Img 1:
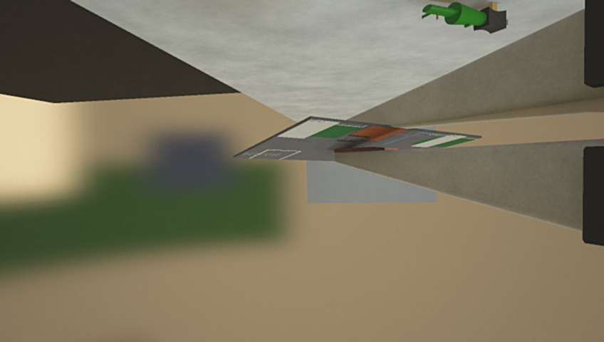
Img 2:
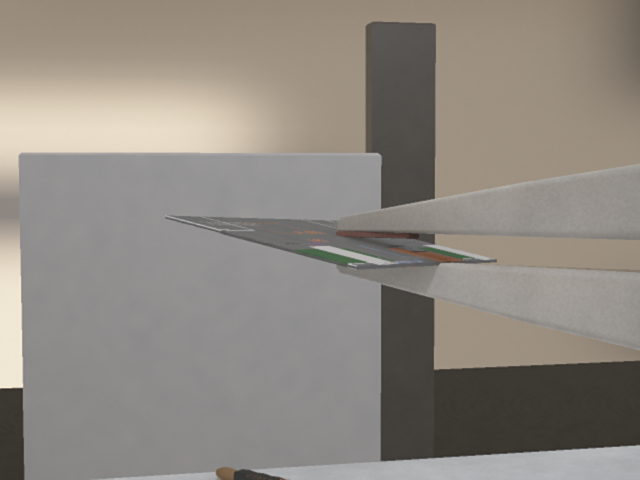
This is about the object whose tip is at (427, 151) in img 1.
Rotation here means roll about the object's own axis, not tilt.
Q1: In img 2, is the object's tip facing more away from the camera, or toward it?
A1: Toward
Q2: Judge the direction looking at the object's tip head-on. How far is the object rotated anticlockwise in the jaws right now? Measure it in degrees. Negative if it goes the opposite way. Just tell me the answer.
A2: -10.7
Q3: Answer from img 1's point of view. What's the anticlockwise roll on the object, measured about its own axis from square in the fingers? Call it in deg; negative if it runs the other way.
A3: 10.7
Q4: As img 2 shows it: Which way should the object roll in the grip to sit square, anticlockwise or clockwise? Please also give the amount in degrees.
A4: 10.7 degrees anticlockwise
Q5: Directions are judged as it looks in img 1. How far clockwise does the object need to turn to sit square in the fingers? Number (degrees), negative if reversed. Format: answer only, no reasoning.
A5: 10.7
